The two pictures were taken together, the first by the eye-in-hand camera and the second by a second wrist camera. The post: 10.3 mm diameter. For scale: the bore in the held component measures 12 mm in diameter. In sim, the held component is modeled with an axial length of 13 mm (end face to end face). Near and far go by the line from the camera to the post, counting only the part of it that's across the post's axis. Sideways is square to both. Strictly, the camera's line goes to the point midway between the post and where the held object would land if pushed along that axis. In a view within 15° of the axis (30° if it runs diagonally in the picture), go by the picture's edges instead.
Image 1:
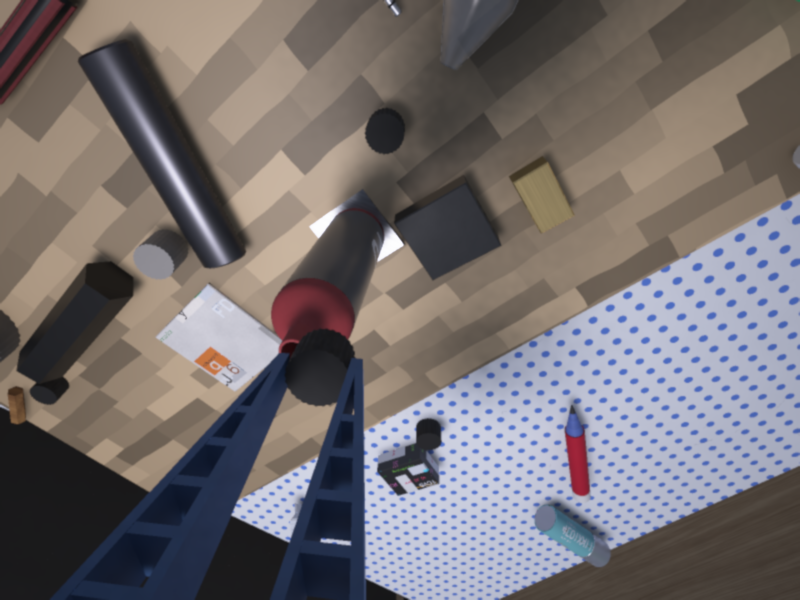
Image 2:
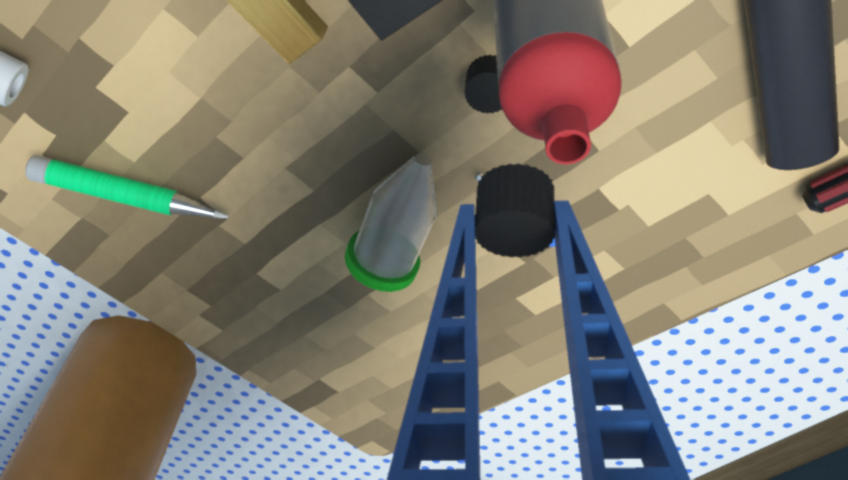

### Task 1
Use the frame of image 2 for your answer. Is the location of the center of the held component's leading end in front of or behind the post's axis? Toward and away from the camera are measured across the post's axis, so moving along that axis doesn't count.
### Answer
Behind
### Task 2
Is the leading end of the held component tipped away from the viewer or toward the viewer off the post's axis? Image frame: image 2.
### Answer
Toward
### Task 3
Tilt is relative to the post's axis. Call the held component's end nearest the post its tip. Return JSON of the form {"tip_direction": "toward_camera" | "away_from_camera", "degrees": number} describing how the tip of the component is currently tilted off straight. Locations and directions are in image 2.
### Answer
{"tip_direction": "toward_camera", "degrees": 6.3}
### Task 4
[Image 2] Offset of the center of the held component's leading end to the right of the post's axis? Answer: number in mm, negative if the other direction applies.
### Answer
-12.9
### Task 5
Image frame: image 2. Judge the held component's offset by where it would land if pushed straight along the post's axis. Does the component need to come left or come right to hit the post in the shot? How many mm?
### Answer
Right, 12.9 mm
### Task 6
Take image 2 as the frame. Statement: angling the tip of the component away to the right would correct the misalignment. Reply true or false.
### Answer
false
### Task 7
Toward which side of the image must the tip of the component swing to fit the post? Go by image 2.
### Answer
Left
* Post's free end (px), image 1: (294, 353)
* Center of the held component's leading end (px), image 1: (325, 355)
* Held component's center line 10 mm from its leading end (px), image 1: (319, 372)
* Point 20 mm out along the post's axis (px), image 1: (272, 394)
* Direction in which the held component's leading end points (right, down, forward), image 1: [0.04, -0.35, 0.93]
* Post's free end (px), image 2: (568, 148)
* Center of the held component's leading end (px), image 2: (515, 188)
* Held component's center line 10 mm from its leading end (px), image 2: (514, 224)
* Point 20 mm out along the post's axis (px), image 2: (577, 210)
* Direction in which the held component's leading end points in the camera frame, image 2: [0.09, -0.81, 0.57]
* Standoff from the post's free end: 7.3 mm
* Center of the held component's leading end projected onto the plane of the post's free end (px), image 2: (513, 167)
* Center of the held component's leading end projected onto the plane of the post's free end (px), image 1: (331, 341)
